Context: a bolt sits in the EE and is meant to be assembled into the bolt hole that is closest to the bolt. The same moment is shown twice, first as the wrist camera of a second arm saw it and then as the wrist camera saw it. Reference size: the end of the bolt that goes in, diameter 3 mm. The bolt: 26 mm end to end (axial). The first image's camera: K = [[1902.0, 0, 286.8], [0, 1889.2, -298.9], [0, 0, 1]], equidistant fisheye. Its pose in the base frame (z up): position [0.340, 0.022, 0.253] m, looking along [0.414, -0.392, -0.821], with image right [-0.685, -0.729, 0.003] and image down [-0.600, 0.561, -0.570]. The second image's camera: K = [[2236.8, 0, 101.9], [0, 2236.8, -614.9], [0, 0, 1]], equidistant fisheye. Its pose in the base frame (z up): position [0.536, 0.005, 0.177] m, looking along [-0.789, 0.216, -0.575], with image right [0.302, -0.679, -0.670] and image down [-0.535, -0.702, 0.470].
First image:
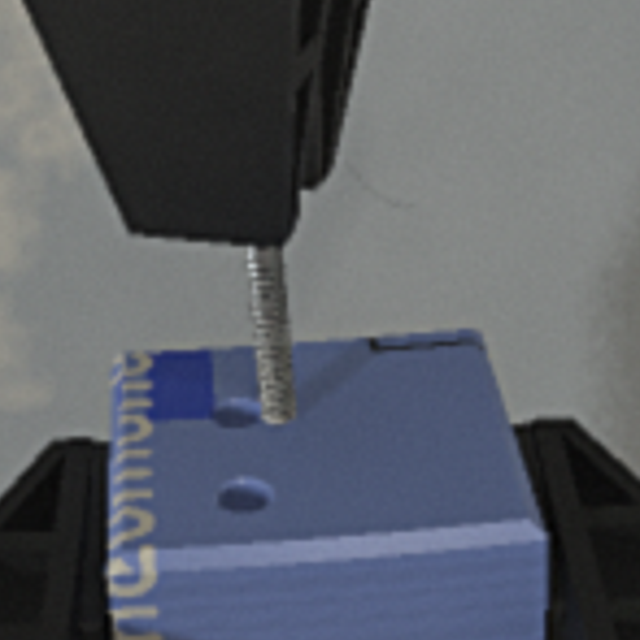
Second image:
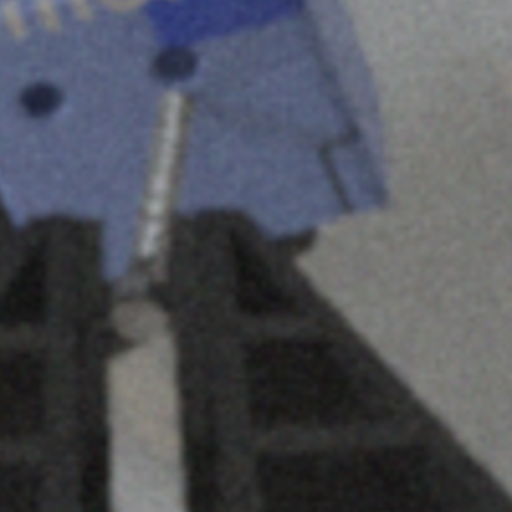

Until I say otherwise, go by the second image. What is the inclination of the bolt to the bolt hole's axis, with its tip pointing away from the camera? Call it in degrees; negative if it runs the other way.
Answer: 0

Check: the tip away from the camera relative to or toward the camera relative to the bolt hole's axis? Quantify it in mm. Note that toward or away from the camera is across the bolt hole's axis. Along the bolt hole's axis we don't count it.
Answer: away, 3.6 mm

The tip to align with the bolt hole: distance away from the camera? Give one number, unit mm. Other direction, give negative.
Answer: -3.6

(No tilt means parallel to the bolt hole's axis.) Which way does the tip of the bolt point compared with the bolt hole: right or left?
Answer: Right

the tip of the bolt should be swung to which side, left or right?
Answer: left
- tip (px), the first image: [279, 414]
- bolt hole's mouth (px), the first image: [236, 412]
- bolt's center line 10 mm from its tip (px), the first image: [270, 319]
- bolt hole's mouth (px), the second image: [176, 67]
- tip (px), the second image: [177, 103]
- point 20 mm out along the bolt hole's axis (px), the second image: [175, 232]
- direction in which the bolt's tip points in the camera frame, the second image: [0.14, -0.37, 0.92]
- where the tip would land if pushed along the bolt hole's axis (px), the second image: [177, 101]
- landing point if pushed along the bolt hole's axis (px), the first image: [279, 417]

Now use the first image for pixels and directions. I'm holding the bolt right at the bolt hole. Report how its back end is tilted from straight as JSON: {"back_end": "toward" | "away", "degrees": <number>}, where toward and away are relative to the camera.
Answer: {"back_end": "toward", "degrees": 6}

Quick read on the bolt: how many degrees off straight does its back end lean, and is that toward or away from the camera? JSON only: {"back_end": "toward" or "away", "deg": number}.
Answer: {"back_end": "toward", "deg": 6}

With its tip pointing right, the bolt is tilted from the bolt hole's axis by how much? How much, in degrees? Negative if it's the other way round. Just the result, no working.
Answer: 2
